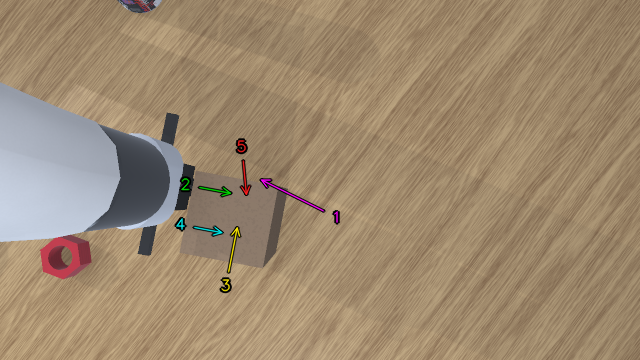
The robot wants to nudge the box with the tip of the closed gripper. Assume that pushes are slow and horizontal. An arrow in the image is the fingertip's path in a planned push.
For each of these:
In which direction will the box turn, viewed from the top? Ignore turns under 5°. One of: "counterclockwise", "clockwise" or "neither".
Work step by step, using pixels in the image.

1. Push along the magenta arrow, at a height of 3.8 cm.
Center of mass: [240, 216]
Path: [323, 210] to [261, 180]
Looking along the push, its line passes 4.0 cm right of the center of mass.
Pushing on the right turns it counterclockwise.
Answer: counterclockwise
